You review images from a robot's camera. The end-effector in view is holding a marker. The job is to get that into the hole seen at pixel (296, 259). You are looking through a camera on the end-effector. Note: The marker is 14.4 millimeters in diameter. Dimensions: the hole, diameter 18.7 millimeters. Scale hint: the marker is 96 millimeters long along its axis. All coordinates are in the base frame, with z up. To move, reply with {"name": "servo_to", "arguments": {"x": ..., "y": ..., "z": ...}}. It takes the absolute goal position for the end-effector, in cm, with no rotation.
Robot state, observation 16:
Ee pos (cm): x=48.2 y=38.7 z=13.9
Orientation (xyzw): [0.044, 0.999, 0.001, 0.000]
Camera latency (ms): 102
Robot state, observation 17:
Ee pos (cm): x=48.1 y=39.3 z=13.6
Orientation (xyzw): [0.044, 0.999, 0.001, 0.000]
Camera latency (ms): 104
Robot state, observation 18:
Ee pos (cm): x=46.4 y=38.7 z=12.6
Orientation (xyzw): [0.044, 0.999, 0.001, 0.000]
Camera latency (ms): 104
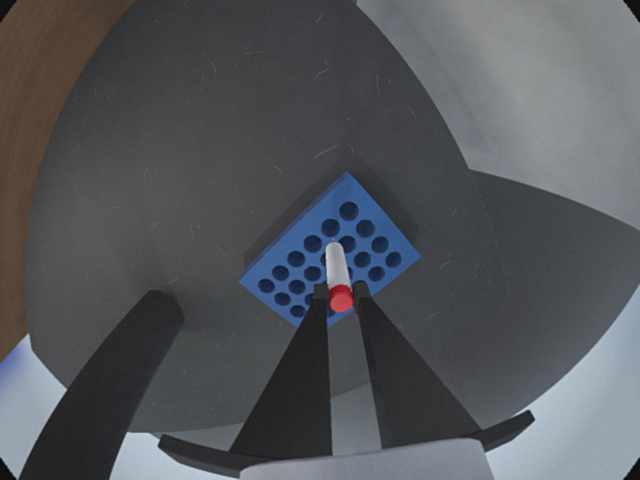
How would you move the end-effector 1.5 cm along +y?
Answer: {"name": "servo_to", "arguments": {"x": 46.4, "y": 40.2, "z": 12.6}}

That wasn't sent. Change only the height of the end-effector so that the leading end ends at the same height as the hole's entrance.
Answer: {"name": "servo_to", "arguments": {"x": 46.4, "y": 38.7, "z": 11.4}}

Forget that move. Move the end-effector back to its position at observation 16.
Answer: {"name": "servo_to", "arguments": {"x": 48.2, "y": 38.7, "z": 13.9}}
